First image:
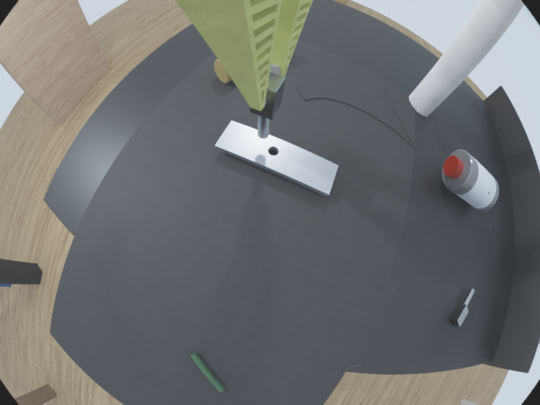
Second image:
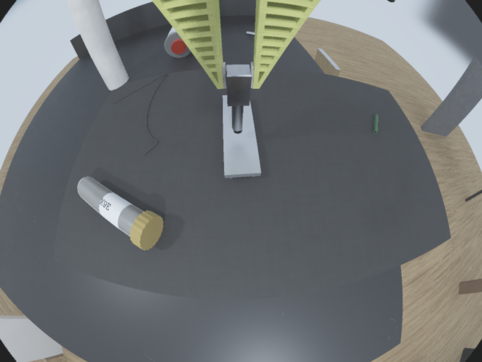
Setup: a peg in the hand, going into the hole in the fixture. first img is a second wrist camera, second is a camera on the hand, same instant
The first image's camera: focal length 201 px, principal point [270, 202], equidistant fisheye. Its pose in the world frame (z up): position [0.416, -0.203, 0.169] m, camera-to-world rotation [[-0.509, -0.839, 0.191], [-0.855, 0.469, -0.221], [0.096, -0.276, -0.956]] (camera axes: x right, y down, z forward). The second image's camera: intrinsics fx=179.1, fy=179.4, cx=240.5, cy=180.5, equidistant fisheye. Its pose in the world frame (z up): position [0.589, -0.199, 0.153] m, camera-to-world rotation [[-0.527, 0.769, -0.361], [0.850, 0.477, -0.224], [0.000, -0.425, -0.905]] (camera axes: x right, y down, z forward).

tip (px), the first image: [263, 134]
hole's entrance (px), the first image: [273, 151]
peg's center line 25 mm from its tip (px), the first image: [264, 115]
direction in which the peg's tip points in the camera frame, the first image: [-0.08, 0.25, 0.96]
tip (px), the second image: [237, 127]
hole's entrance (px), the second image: [237, 130]
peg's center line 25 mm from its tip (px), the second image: [237, 106]
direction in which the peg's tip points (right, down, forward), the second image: [-0.03, 0.42, 0.91]
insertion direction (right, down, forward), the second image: [0.00, 0.43, 0.91]
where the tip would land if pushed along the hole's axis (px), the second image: [237, 139]
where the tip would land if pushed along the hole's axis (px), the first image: [261, 145]

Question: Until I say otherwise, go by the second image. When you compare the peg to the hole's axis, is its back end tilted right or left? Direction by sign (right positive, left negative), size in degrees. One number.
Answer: 1.7

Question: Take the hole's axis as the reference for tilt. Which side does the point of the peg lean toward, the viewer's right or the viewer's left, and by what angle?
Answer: The viewer's left, 1.7°

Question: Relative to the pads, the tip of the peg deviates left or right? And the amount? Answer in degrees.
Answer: 1.7° left

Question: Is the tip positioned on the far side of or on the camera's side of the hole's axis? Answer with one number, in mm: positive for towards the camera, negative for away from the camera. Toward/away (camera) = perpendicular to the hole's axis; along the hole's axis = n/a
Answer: 11.9

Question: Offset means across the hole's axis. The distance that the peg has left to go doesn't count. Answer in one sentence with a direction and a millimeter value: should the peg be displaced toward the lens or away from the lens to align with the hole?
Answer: It should be displaced 11.9 mm away from the lens.
